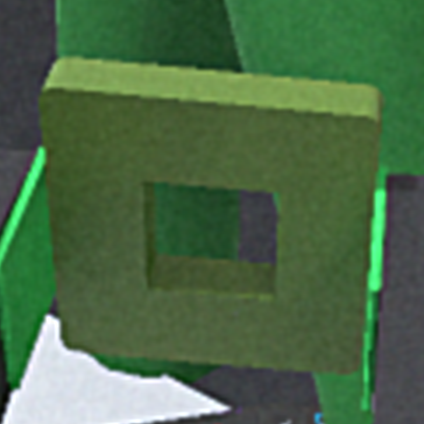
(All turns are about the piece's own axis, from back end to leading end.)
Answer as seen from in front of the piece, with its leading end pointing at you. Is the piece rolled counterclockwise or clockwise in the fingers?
counterclockwise
